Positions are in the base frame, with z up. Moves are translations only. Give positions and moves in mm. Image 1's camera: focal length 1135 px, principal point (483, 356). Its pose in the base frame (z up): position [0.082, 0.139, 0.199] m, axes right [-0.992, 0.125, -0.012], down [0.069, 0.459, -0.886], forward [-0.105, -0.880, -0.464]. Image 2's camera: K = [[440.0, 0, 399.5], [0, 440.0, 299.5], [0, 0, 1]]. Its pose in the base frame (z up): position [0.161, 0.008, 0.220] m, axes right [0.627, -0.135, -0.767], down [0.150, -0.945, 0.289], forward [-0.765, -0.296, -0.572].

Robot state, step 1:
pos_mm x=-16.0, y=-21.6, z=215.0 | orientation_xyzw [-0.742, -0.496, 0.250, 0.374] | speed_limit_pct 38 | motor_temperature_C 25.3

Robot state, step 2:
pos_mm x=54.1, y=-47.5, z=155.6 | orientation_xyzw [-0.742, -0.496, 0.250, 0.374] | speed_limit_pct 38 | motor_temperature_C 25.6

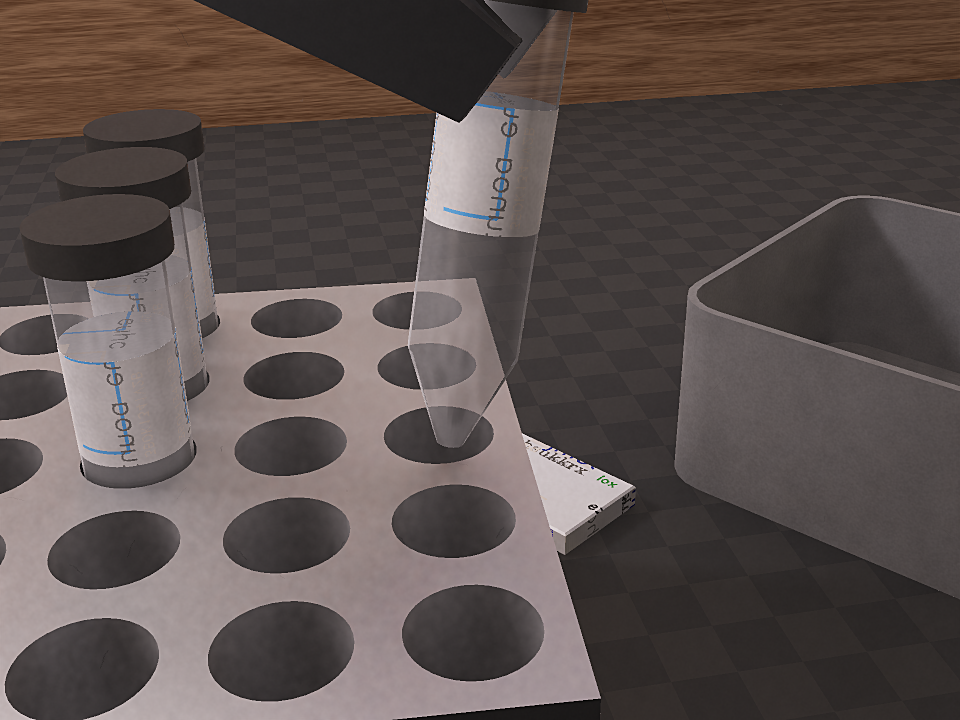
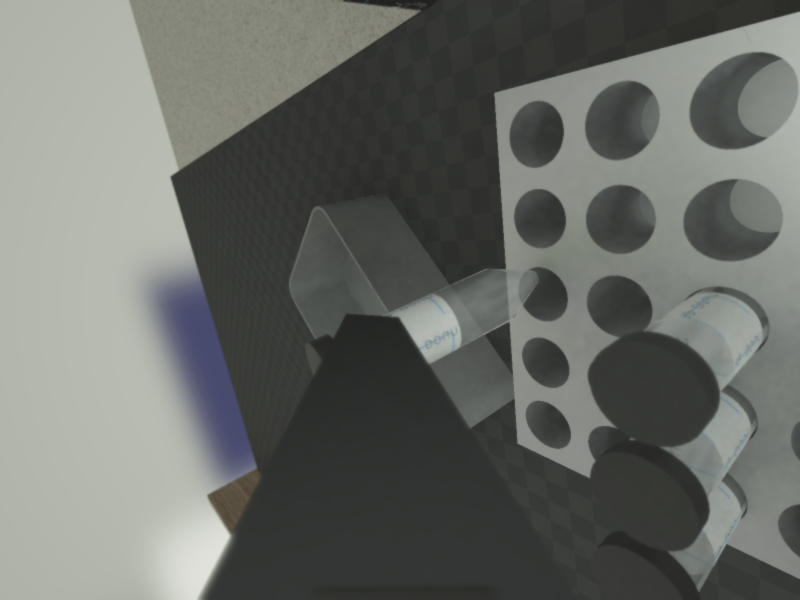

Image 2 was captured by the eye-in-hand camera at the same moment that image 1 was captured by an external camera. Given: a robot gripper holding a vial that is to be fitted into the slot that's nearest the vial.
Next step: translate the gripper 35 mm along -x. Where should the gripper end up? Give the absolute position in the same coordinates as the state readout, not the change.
x=19.1, y=-47.5, z=155.6
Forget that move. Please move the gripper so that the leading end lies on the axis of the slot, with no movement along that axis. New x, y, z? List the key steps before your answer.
Now at x=54.1, y=-47.5, z=155.6
Move by x=1.5, y=-7.3, z=0.0
x: 54.1 + 1.5 = 55.6
y: -47.5 - 7.3 = -54.8
z: 155.6 + 0.0 = 155.6
So: x=55.6, y=-54.8, z=155.6
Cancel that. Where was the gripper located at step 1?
x=-16.0, y=-21.6, z=215.0
